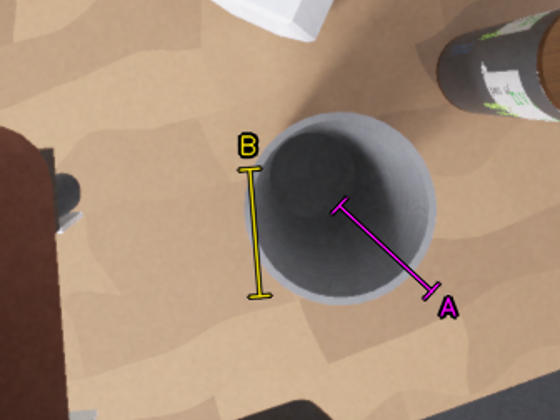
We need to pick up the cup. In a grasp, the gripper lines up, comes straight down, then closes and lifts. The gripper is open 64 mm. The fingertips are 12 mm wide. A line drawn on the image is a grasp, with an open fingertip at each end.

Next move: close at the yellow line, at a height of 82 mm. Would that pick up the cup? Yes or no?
No
